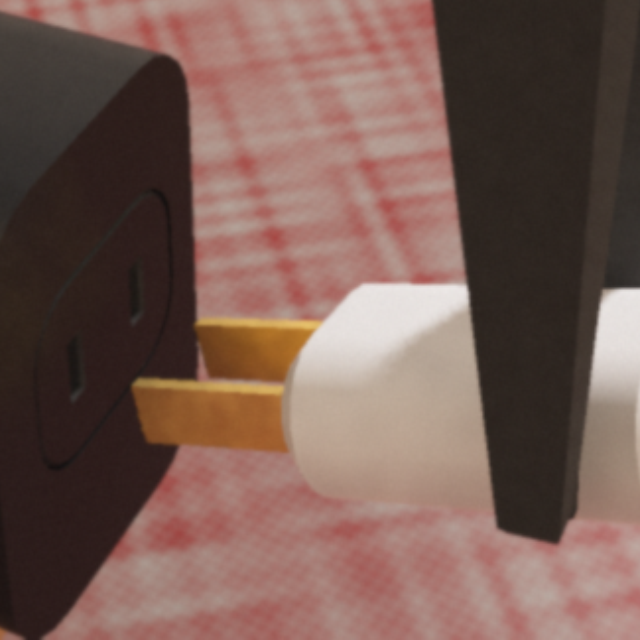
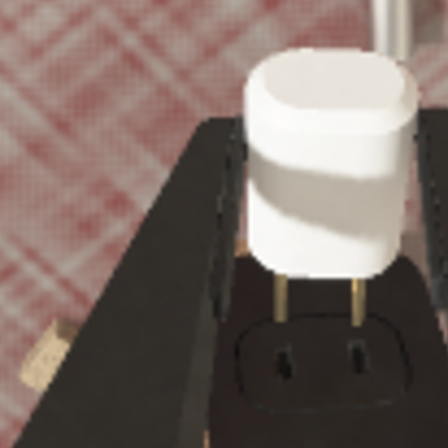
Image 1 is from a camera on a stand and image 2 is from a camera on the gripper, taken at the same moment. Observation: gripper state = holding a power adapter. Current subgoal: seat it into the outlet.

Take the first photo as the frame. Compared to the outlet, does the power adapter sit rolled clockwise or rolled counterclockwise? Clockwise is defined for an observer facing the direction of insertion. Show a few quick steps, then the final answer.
Across its tip, its midline runs from [164, 350] to [179, 405]
Matched to the outlet, that would run from [162, 353] to [181, 403]
So it's rolled about 9° clockwise
So: Clockwise

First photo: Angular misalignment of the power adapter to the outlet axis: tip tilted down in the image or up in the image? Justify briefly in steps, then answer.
Tip at [171, 378]
30 mm back along its center line: [443, 393]
If it were straight, that would be at [453, 473]
The difference has a component of 71.9 px up in the image
At about 10.77 px/mm, that's 71.9 / 10.77 = 6.7 mm
Its rear end leans asin(6.7 / 30) = 13° that way, so its tip points down in the image
So: Down

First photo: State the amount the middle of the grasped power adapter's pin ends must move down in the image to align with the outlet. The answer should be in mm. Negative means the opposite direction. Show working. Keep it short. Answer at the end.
Tip at [171, 378], outlet at [107, 327]
Gap along the axis ≈ 7.2 mm
Pushed straight in, it lands at [109, 357]
Its miss has a component of 27.3 px down in the image
Scale that way ≈ 9.89 px/mm
Offset = 27.3 / 9.89 = 2.8 mm
So: -2.8

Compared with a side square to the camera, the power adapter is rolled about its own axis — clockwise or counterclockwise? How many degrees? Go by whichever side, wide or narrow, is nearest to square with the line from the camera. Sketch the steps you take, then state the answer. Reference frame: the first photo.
Across its tip, its midline runs from [164, 350] to [179, 405]
Square to the camera, that would run from [173, 346] to [170, 410]
So it's rolled about 31° counterclockwise
So: 31° counterclockwise

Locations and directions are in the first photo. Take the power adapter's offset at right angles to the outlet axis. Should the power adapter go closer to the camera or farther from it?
Closer

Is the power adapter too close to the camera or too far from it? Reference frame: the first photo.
Too far

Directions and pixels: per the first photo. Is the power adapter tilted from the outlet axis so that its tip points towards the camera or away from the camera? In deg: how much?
13° away

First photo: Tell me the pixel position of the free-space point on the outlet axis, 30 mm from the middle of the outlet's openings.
[383, 418]

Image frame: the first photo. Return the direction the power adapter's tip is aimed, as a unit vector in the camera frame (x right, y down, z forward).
[-0.81, 0.05, 0.59]

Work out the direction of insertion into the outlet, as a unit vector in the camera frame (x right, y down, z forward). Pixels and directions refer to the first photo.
[-0.87, -0.23, 0.44]

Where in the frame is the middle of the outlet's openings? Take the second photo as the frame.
[321, 360]

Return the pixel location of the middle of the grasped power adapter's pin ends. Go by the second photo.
[318, 308]

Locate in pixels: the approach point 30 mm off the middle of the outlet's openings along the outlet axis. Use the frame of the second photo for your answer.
[322, 206]

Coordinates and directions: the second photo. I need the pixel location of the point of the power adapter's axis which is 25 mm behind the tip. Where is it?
[324, 215]

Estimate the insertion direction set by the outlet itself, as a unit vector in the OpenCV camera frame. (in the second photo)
[0.01, 0.94, 0.34]

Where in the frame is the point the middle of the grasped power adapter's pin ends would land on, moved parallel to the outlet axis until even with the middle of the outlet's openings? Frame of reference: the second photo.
[318, 343]

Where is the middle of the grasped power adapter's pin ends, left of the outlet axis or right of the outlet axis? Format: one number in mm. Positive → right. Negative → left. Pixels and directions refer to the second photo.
-0.5
